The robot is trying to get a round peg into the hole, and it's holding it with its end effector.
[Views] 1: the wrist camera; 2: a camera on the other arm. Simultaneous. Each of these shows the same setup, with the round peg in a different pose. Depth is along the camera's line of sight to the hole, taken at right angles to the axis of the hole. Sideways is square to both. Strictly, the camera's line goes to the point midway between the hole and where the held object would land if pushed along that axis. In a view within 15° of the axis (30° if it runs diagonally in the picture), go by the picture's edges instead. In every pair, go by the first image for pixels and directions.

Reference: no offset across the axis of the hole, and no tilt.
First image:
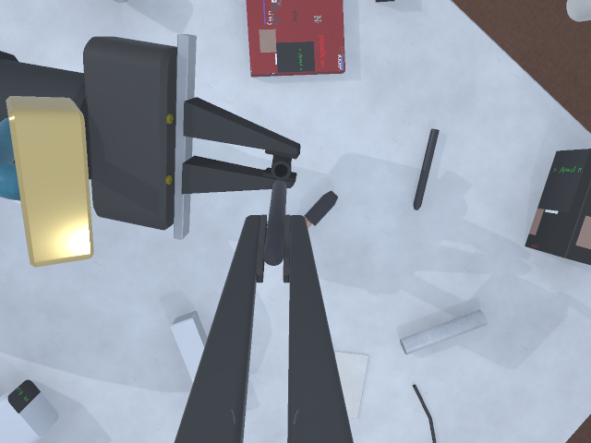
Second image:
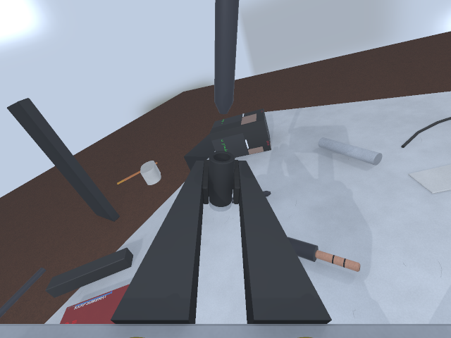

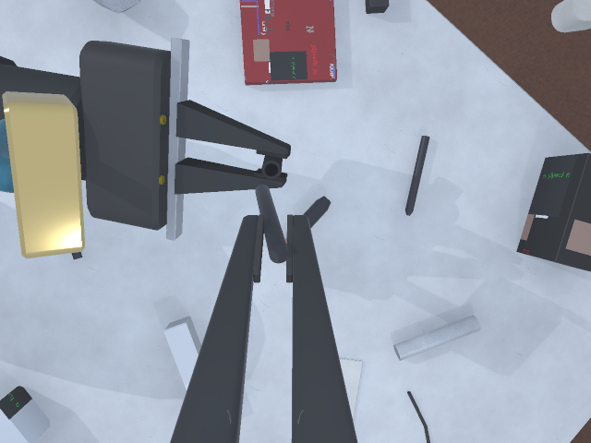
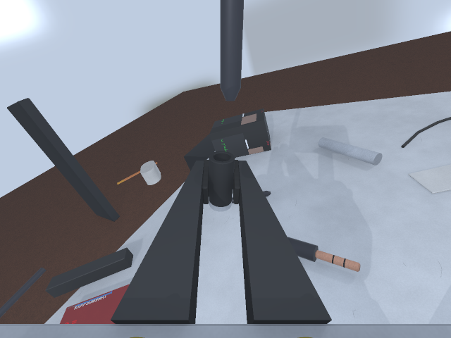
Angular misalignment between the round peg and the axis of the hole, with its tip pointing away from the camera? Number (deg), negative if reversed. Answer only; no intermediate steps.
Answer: +2

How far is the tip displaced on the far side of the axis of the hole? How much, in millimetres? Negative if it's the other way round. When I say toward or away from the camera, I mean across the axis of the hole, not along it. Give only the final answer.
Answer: +2.4

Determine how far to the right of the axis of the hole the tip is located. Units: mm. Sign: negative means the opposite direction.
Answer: -3.3

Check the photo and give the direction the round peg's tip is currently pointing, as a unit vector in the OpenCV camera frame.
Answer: [-0.16, -0.40, 0.90]

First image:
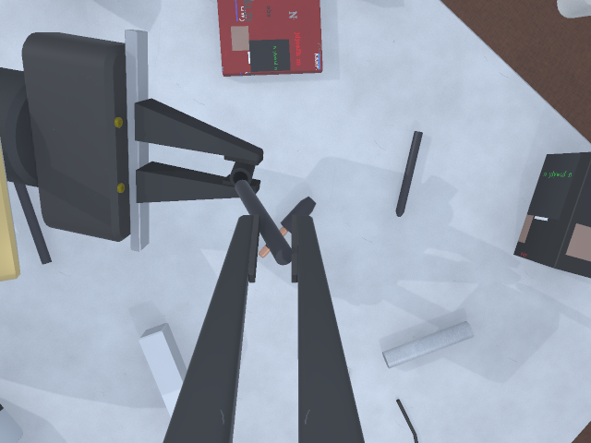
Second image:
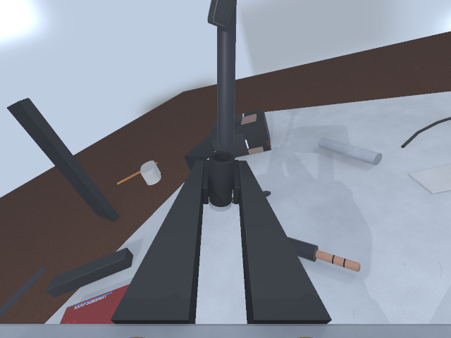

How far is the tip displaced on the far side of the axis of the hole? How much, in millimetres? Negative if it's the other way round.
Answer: +1.3

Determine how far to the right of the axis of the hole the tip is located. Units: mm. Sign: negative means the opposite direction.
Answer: +0.4

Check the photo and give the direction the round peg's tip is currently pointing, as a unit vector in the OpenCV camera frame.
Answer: [-0.33, -0.44, 0.83]

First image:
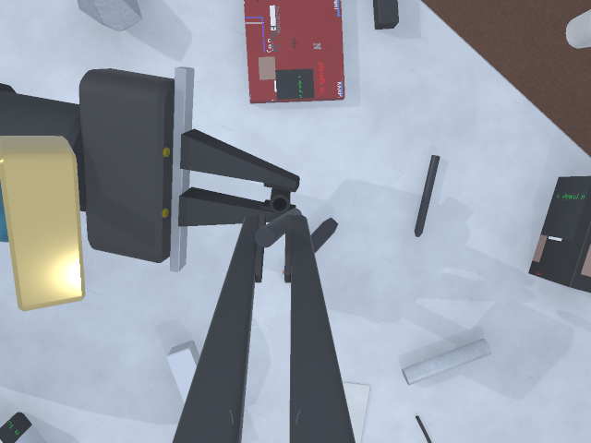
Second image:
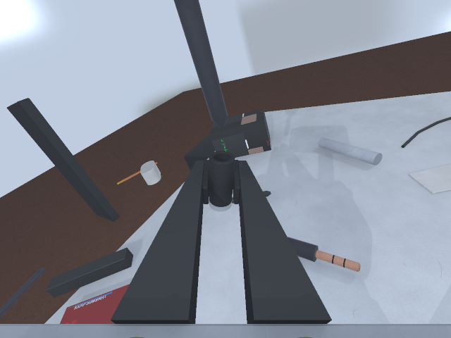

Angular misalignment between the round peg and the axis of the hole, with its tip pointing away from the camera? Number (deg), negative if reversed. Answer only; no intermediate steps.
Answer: +16

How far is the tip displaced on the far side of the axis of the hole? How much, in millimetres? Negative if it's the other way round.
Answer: +0.5

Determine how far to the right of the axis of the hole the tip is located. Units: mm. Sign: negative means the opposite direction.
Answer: +8.5

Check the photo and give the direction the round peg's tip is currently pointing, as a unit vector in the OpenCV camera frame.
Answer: [0.15, -0.13, 0.98]
